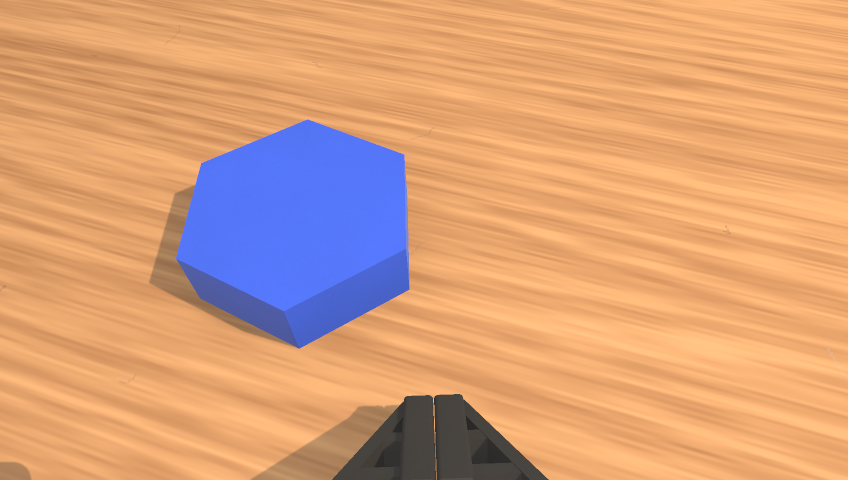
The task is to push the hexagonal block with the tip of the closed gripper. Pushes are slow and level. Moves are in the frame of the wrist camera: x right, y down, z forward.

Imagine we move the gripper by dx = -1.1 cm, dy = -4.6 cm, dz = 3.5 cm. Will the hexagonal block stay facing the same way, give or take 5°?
No.
